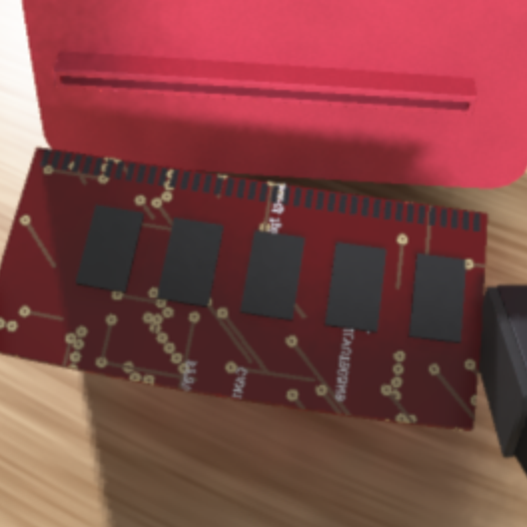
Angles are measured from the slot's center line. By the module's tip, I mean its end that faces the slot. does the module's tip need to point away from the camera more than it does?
yes

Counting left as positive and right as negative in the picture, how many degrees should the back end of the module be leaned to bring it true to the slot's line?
-5°

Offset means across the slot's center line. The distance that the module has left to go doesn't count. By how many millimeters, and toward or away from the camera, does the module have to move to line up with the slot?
1.4 mm away from the camera.
